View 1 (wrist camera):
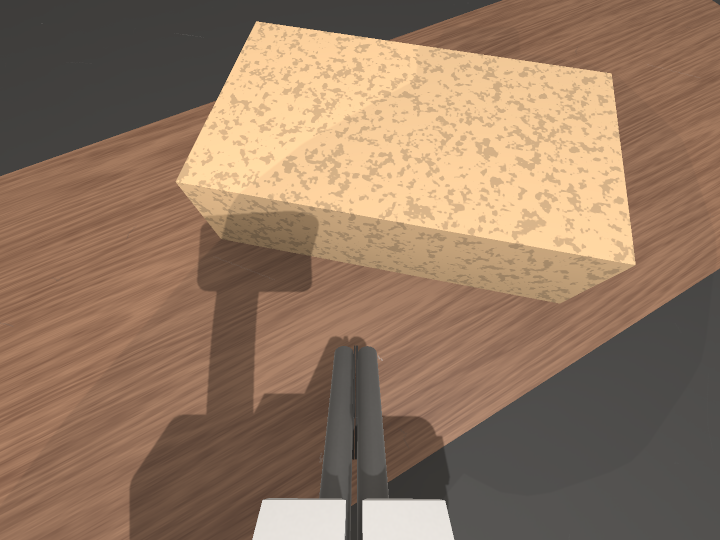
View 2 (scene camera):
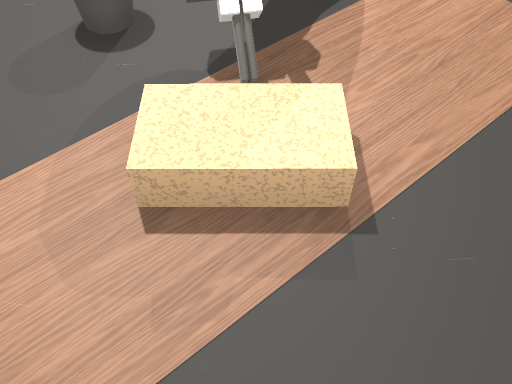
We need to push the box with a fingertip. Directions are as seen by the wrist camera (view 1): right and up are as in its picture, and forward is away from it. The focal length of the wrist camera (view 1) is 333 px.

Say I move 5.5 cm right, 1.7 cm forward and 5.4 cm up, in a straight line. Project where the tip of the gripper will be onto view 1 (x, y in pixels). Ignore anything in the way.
(481, 230)

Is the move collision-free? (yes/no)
no

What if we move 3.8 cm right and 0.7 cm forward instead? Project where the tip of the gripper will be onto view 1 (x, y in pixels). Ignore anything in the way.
(449, 359)

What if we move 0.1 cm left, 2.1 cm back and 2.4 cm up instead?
(350, 308)

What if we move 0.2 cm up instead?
(355, 357)
